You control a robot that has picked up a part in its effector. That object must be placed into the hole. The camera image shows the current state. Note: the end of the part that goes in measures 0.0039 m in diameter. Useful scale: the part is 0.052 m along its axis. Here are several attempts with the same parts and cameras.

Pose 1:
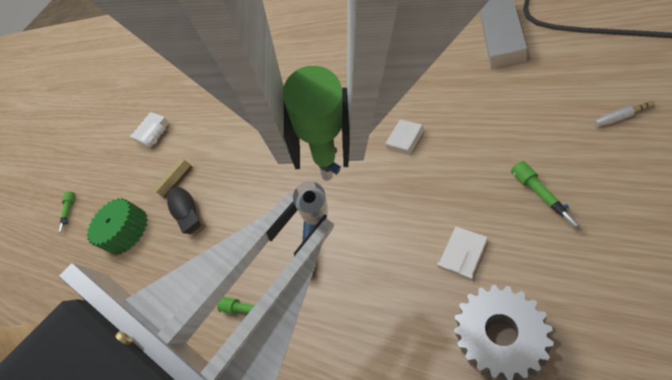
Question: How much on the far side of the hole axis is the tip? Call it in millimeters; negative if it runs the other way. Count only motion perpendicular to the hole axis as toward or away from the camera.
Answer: 2
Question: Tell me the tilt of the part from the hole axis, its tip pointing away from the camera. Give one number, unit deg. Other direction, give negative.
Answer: 0
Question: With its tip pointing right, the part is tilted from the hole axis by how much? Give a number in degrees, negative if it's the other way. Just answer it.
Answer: 1
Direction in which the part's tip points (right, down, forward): [0.03, 0.26, 0.96]
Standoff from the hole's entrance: 12 mm

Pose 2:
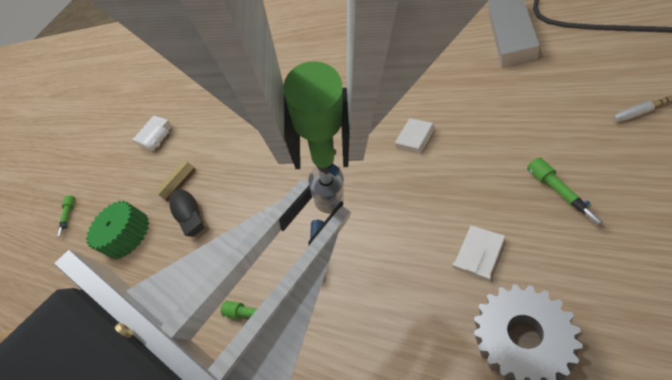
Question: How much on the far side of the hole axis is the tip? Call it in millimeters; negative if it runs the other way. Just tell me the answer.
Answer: 0
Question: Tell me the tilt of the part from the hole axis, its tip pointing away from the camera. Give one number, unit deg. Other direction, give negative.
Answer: 0
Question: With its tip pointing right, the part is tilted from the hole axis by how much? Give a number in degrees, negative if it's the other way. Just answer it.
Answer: 0
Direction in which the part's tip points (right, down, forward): [0.02, 0.30, 0.95]
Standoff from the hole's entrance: 1 mm

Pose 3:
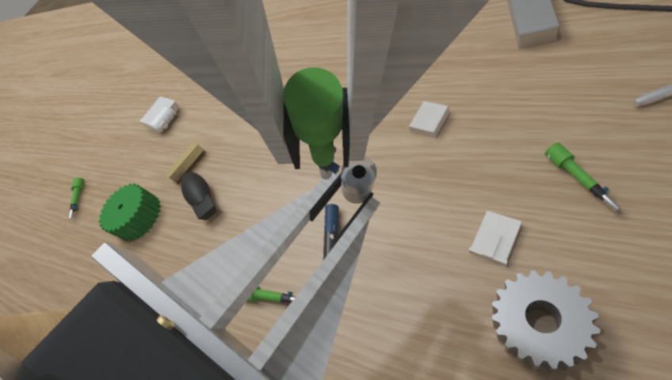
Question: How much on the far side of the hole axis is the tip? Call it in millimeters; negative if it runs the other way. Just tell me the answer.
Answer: -1
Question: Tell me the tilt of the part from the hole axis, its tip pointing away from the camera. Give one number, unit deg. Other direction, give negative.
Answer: 0
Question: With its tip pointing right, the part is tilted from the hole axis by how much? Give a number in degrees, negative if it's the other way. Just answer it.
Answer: 0
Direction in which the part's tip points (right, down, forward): [0.02, 0.25, 0.97]
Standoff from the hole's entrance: 0 mm

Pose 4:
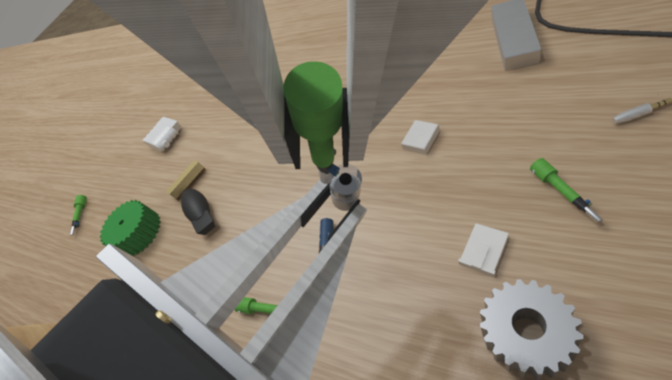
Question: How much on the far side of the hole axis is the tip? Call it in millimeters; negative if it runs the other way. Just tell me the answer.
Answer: -3
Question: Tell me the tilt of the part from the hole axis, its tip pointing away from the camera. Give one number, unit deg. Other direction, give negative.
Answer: 0
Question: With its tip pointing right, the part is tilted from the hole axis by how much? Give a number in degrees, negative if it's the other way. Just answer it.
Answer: 0
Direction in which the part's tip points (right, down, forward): [0.02, 0.30, 0.95]
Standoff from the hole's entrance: 10 mm

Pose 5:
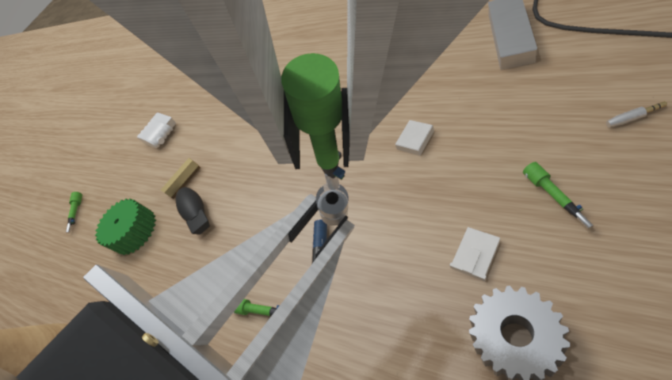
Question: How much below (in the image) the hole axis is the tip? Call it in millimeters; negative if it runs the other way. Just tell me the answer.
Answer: -1
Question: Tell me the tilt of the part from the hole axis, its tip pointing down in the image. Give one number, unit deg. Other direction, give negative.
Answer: 7
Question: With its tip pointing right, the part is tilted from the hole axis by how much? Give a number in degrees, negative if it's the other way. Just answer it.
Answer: 3
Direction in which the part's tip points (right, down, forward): [0.08, 0.38, 0.92]
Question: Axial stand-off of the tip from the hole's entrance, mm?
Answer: Unclear from nearly end-on: probably 8 to 22 mm. A side view would help.

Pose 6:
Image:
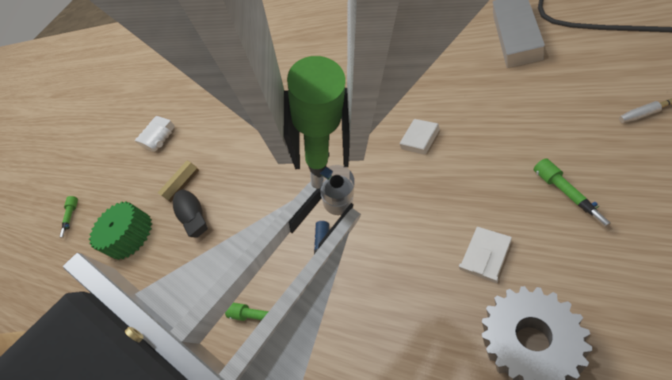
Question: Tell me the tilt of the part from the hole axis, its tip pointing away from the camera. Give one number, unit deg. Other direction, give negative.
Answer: -3
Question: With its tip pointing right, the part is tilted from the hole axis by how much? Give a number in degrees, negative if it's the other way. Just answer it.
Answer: -4
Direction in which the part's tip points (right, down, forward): [-0.05, 0.36, 0.93]
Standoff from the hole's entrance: 0 mm

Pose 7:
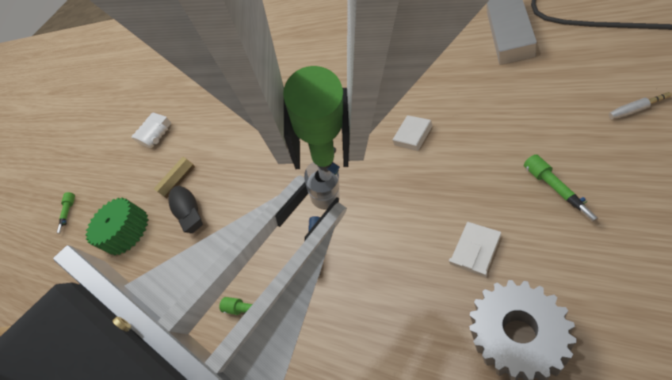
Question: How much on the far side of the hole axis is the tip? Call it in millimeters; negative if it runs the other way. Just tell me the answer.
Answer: -1
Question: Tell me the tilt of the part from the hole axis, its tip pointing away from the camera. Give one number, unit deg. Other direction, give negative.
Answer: 2
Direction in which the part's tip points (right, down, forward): [0.02, 0.26, 0.97]
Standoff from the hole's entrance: 2 mm

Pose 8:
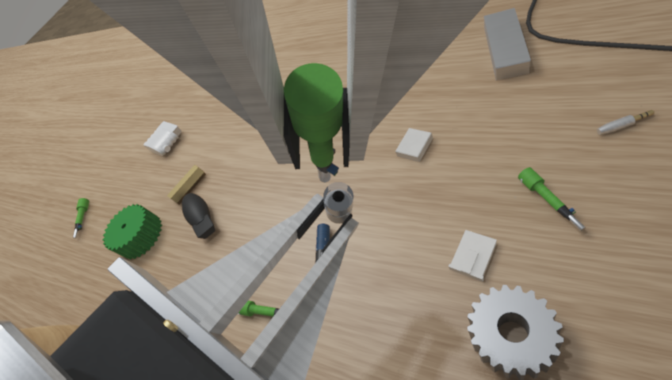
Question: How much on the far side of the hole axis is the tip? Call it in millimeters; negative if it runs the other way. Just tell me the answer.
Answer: 1
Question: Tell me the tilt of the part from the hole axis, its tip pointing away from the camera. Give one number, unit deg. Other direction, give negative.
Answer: 1
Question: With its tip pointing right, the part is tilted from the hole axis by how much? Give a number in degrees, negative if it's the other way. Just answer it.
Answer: 0
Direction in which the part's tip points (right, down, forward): [0.01, 0.28, 0.96]
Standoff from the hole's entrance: 22 mm
